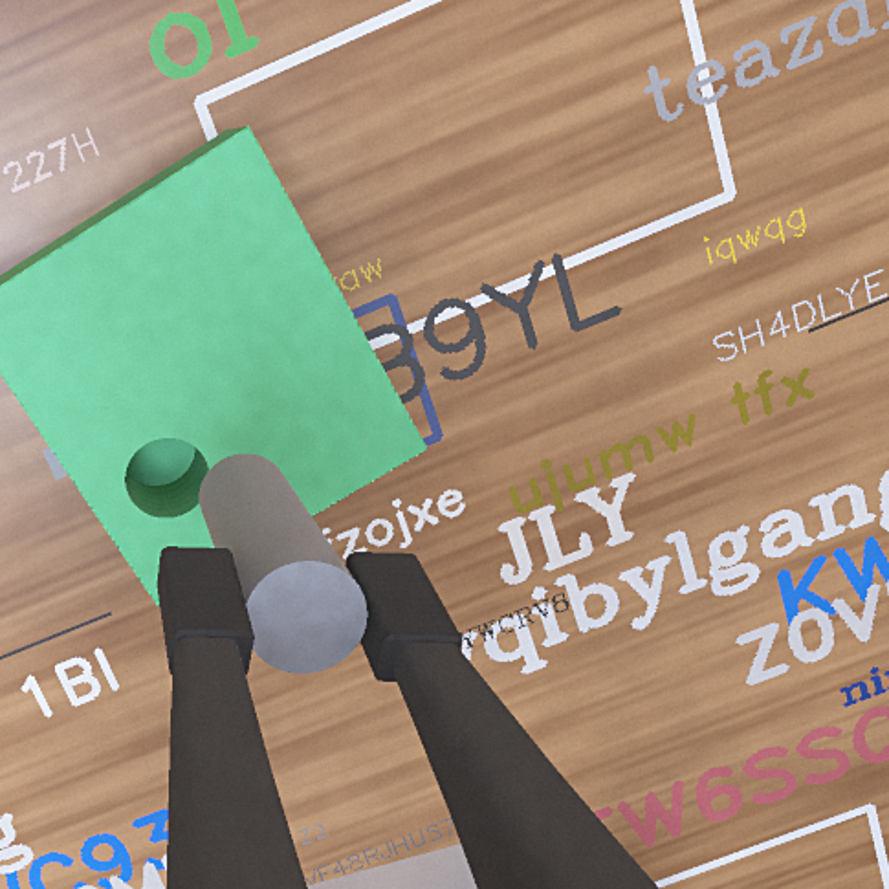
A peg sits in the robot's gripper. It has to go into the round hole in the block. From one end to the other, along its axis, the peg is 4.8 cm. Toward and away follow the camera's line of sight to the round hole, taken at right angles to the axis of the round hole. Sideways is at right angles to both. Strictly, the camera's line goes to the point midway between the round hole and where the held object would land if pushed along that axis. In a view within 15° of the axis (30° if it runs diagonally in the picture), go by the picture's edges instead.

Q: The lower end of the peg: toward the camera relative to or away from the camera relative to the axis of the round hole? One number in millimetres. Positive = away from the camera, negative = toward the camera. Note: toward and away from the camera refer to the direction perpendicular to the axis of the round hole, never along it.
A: -7.9
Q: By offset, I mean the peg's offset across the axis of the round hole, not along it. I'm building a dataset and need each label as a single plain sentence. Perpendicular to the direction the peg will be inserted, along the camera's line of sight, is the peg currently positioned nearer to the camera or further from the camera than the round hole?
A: It is positioned nearer to the camera.
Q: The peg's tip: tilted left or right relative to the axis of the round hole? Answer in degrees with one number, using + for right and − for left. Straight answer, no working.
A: 1.3
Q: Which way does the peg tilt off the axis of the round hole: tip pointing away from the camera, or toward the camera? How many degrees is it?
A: 1.7 degrees away
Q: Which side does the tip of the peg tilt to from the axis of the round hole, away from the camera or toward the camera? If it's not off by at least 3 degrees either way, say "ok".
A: ok
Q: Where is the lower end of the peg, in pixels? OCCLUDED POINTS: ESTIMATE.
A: [243, 496]
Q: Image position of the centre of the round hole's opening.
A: [167, 478]
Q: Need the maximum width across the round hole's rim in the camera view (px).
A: 85
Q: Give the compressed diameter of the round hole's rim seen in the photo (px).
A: 79
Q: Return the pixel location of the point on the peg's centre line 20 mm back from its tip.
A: [264, 537]
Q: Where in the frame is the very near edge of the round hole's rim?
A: [150, 441]
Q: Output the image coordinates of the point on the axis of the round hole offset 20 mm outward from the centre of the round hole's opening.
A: [178, 510]
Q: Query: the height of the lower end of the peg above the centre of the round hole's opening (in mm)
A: 44.7
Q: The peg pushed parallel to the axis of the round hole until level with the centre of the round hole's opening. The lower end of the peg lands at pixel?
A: [204, 427]
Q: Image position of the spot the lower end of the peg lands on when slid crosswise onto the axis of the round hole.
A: [196, 559]
